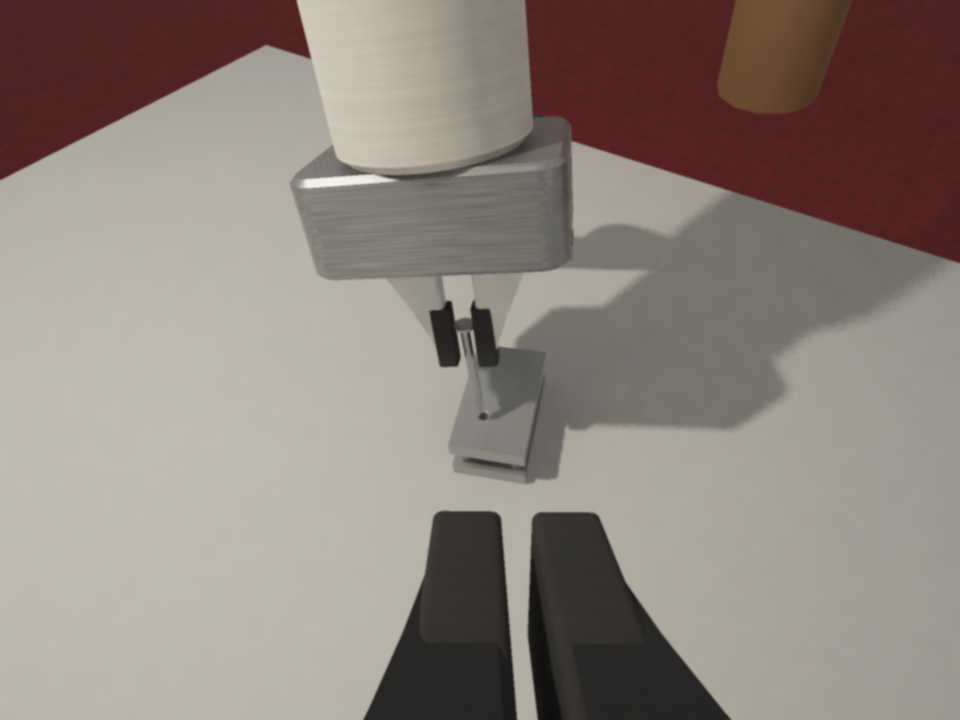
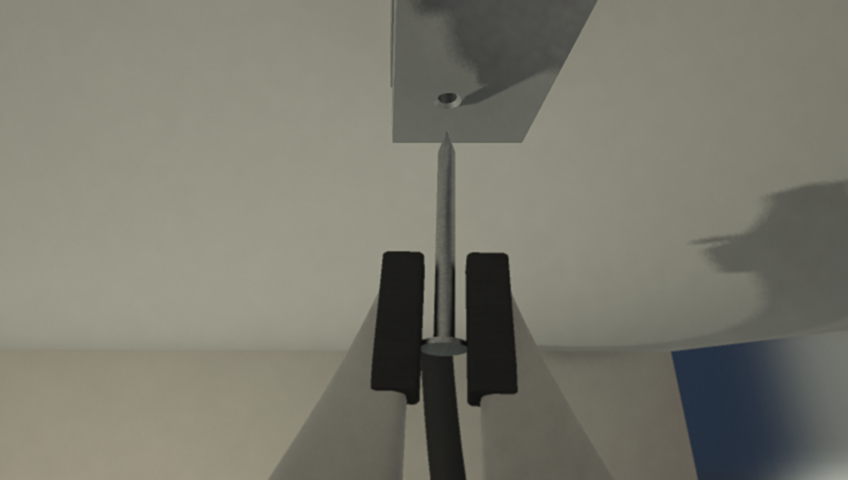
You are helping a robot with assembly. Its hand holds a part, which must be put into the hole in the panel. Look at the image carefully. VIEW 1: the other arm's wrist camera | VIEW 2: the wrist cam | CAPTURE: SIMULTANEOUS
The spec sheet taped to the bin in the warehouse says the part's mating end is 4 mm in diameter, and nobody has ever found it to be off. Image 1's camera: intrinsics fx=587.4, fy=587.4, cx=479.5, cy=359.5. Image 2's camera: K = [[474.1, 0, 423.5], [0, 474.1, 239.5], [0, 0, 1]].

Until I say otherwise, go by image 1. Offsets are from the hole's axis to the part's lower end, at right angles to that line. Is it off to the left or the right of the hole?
left

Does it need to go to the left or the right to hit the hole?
right

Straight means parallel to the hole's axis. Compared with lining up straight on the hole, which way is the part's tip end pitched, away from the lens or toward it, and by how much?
Toward the lens, 11°

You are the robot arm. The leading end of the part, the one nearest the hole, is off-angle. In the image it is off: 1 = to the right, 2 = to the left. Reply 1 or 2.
1

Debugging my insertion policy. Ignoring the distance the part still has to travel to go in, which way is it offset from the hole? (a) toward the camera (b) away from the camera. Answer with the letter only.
a
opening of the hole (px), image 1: [483, 415]
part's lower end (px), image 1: [480, 413]
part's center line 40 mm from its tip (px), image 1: [467, 343]
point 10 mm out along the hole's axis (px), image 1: [481, 402]
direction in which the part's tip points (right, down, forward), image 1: [0.13, 0.76, 0.64]
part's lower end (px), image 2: [446, 132]
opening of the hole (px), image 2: [447, 101]
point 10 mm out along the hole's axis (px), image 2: [450, 140]
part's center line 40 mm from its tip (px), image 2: [444, 297]
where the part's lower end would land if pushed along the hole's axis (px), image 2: [445, 109]
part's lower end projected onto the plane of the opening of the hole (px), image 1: [481, 420]

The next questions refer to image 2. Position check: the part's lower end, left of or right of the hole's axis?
left
